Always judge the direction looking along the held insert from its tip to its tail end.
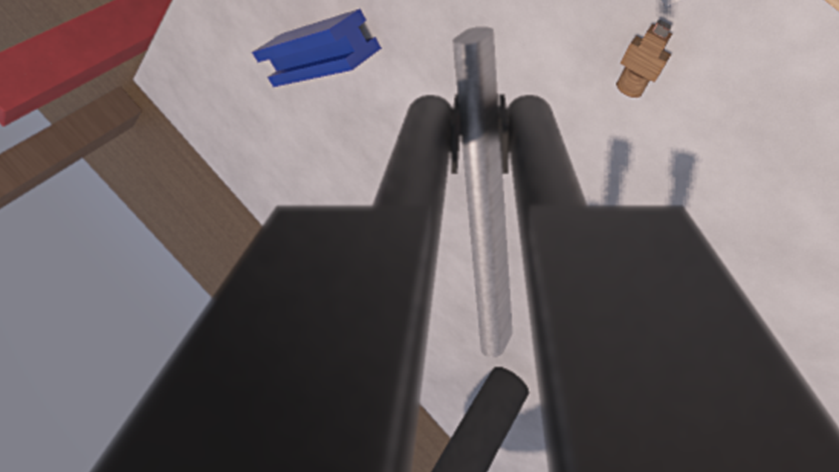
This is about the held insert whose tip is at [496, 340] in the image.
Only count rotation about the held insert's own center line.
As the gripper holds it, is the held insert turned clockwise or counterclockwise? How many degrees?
Counterclockwise, 23°
